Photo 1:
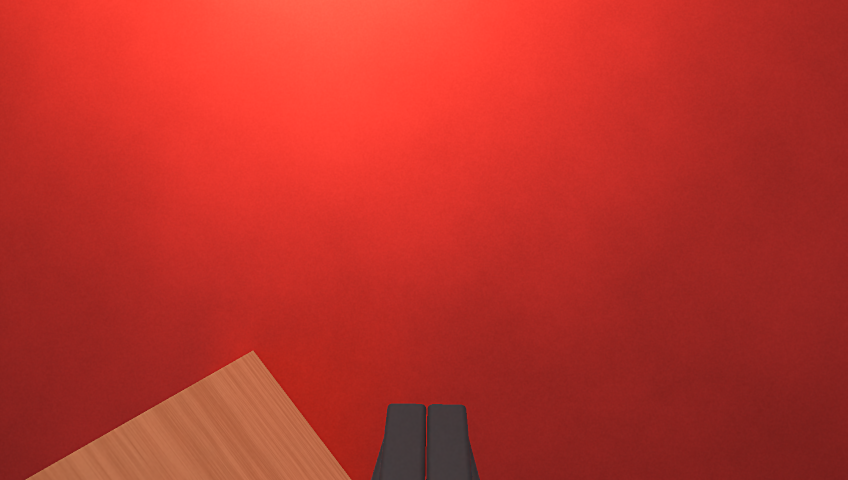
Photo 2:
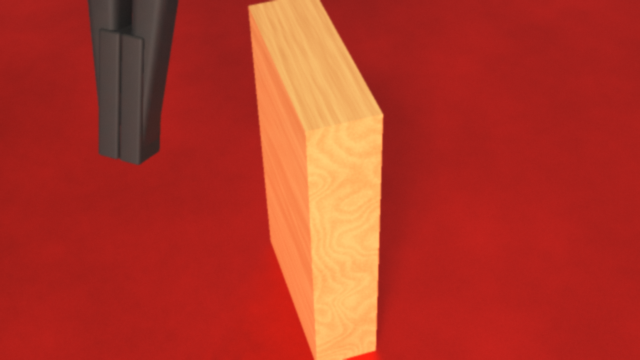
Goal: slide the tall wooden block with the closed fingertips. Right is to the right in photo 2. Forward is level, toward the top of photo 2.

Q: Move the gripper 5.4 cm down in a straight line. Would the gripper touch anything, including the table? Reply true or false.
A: false
